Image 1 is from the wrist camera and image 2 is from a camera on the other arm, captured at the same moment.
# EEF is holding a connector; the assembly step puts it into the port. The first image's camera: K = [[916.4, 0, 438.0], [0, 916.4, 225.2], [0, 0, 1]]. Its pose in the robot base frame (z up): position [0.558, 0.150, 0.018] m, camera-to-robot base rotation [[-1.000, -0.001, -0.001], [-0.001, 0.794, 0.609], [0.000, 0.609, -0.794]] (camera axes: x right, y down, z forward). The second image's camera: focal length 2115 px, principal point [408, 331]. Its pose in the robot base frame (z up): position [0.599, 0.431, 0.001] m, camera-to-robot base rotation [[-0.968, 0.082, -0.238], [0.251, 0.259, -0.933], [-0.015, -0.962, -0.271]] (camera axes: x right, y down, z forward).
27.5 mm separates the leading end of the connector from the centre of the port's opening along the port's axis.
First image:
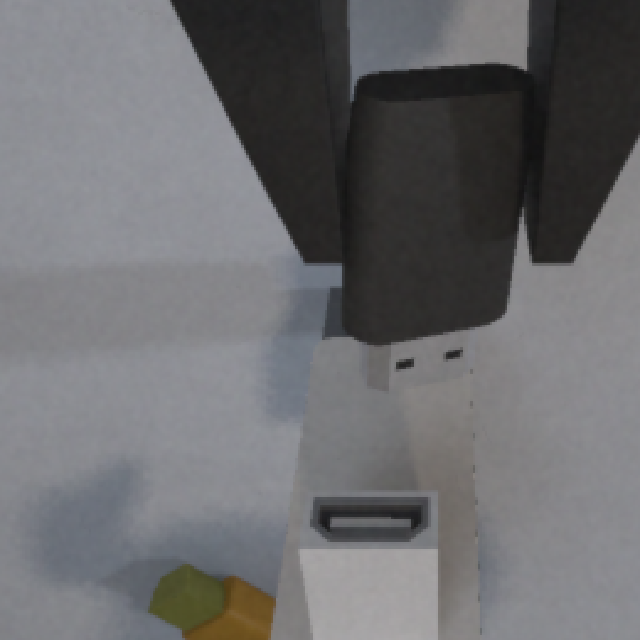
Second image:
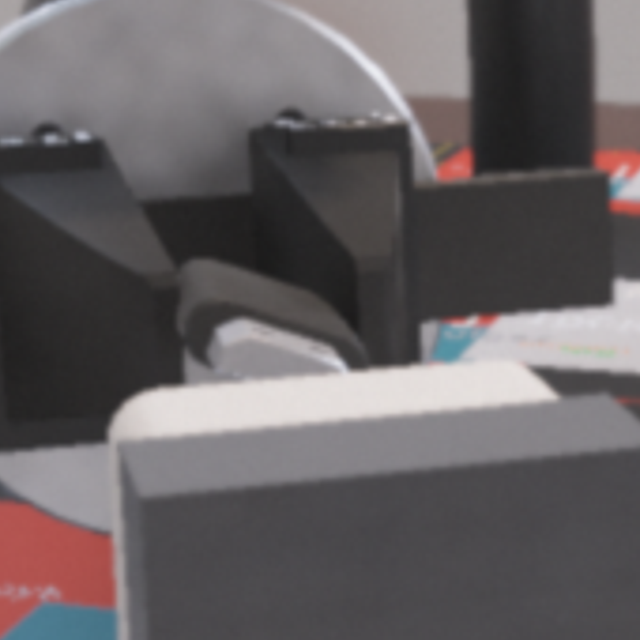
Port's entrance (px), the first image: [370, 519]
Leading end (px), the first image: [420, 374]
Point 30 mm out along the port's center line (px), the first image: [359, 369]
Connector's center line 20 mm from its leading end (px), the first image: [432, 238]
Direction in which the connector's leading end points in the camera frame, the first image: [-0.08, 0.84, 0.54]
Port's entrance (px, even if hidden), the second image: [269, 448]
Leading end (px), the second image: [288, 370]
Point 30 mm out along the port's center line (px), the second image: [212, 354]
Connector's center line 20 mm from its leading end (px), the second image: [267, 333]
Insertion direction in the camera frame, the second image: [0.25, 0.26, -0.93]
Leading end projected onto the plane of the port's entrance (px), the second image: [350, 456]
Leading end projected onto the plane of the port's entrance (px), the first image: [422, 510]
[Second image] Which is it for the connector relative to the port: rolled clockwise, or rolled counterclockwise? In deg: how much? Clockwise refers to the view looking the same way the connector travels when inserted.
21.6 degrees counterclockwise
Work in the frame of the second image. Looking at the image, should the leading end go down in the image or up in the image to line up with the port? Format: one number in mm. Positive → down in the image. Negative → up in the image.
-1.4
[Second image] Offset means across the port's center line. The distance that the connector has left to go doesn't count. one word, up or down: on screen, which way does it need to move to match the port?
up
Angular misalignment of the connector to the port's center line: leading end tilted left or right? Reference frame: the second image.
Left
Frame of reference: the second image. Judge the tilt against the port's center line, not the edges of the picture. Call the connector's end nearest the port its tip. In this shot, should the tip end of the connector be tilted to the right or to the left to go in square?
It should be tilted to the right.
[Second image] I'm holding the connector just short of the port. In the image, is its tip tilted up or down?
Up
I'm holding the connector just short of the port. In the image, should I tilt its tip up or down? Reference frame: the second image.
Down
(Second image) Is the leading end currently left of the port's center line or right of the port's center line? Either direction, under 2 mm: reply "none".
Right
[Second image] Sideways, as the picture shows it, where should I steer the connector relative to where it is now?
Further left
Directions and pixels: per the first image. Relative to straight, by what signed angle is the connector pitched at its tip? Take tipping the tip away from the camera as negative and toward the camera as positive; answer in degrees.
+4.6°
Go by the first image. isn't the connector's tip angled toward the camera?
yes
